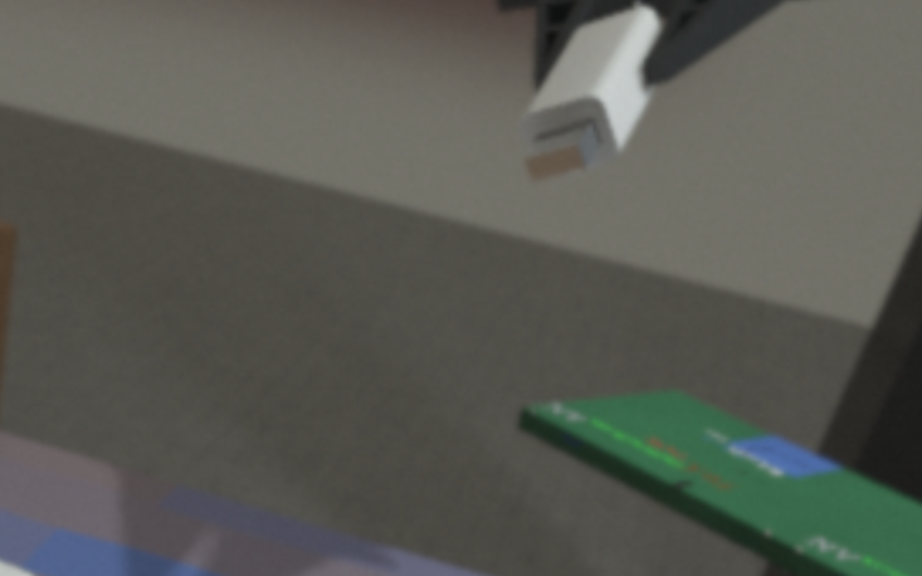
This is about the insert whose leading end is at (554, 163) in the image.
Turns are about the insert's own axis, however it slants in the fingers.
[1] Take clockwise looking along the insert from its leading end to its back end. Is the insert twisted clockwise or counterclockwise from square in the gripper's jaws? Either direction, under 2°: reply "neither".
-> counterclockwise
